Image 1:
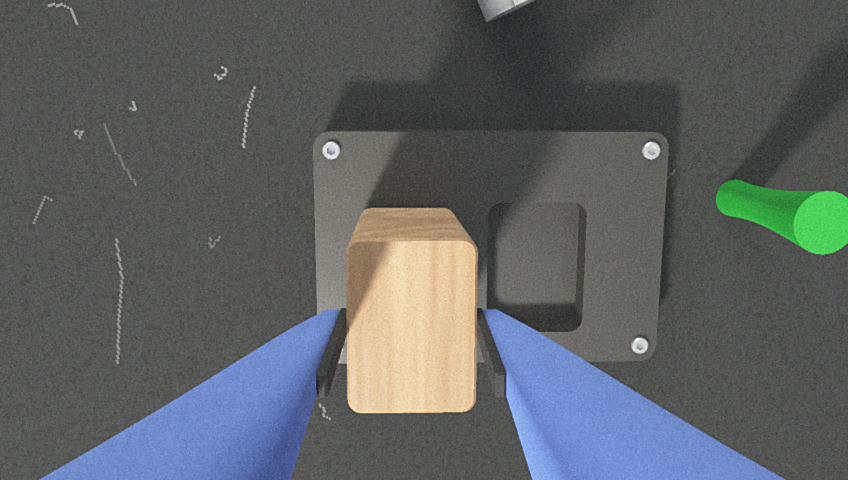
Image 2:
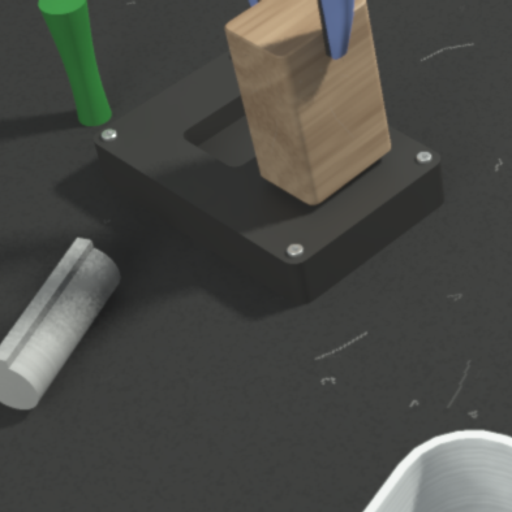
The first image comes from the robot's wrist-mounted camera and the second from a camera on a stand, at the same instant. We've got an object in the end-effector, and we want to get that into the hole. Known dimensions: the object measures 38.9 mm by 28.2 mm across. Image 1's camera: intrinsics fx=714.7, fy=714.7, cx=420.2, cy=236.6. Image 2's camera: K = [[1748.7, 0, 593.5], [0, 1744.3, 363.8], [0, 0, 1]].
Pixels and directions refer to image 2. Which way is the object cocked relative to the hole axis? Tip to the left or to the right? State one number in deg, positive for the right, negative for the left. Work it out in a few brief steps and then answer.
Tip at [326, 161]
50 mm back along its center line: [301, 44]
If it were straight, that would be at [306, 41]
The difference has a component of 5.1 px to the left
At about 3.12 px/mm, that's 5.1 / 3.12 = 1.6 mm
Its back end leans asin(1.6 / 50) = 2° that way, so its tip points to the right
So: 2
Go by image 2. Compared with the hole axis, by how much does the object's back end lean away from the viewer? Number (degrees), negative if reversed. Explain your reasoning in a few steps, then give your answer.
If it were straight, the object would be seen about 51° from end-on
It's seen about 50° from end-on
Its back end leans 51 - 50 = 1° toward the viewer, so its tip points away from the viewer
So: -1
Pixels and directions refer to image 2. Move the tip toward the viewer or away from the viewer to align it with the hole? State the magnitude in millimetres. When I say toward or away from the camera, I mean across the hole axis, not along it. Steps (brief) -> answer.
Image 2: tip at [326, 161], hole at [249, 123]
Image 1: tip at [407, 271], hole at [535, 268]
Let g be the gap along the axis, d the offset away from image 2's camera, and s the offset to the right in image 2
s ≈ 23.7 mm
In image 2 it looks -16.9 mm out along the axis: 0.79 g + 0.61 d - 0.01 s = -16.9
In image 1 it looks -23.5 mm out along the axis: 0.29 g + 0.93 d + 0.22 s = -23.5
Solving: g = 3.6 mm, d = -32.0 mm
So: away, 32.0 mm
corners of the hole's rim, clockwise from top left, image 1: [488, 202], [587, 202], [581, 331], [485, 332]
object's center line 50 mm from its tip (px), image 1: [410, 313]
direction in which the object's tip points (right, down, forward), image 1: [-0.03, -0.14, 0.99]
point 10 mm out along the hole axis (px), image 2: [245, 101]
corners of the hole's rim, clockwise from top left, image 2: [177, 135], [263, 80], [321, 112], [235, 170]
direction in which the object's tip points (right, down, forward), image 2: [0.05, 0.67, 0.74]
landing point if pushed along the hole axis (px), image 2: [327, 168]
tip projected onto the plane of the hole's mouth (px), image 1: [407, 269]
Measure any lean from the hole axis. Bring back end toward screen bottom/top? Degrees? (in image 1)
Toward screen bottom, 2°
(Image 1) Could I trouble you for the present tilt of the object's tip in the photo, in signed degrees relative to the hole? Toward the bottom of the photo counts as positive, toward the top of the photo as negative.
+2°
